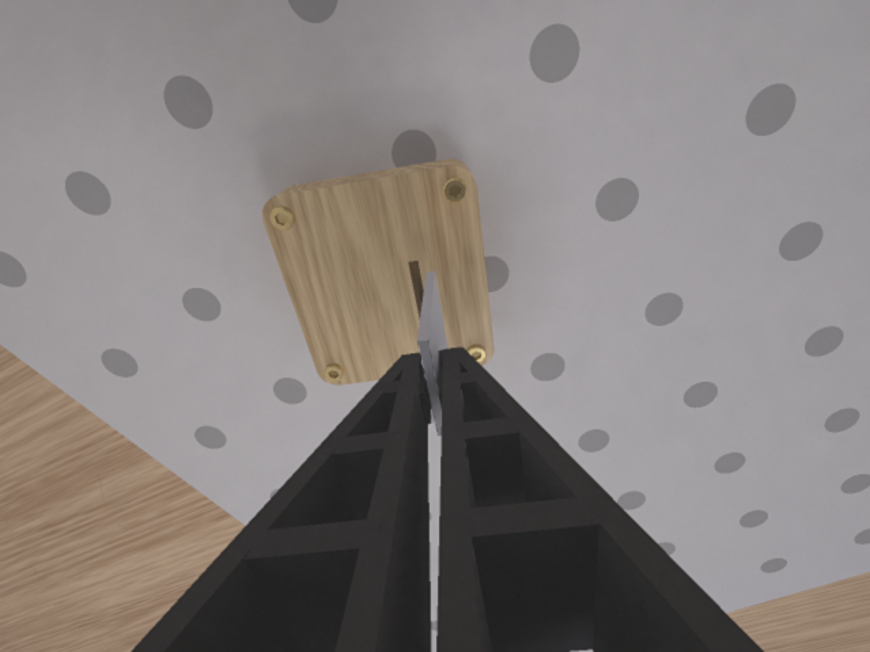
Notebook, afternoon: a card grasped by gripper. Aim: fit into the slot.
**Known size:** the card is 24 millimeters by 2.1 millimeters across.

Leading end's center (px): [438, 313]
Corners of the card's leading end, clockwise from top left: [426, 271], [434, 270], [448, 350], [441, 351]
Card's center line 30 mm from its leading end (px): [433, 385]
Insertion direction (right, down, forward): [0.00, -0.48, 0.88]
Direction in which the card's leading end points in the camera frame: [0.04, -0.50, 0.86]
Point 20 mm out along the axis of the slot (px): [418, 338]
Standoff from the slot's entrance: 8.6 mm
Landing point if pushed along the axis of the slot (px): [437, 299]
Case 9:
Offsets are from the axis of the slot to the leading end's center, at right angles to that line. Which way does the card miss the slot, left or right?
right
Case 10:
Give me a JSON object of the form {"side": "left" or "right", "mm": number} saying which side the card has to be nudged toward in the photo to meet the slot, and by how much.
{"side": "left", "mm": 4.7}
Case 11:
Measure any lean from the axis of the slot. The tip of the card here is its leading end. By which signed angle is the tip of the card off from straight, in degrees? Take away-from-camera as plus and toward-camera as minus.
-1.6°
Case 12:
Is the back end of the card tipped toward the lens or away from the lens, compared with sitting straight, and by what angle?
Away from the lens, 1.6°
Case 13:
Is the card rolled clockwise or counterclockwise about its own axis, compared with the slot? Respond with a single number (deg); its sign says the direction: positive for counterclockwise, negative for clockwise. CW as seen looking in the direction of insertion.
0.0
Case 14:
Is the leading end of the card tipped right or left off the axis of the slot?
Right
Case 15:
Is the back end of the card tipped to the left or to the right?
left
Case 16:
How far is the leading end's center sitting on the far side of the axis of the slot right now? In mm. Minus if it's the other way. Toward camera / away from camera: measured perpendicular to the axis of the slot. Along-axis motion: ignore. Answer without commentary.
-1.0
